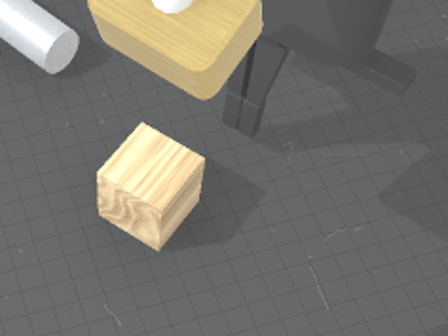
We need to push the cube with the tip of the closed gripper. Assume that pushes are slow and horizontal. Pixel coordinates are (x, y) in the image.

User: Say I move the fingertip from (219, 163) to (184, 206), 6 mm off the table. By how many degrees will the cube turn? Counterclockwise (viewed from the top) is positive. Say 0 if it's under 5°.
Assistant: -17
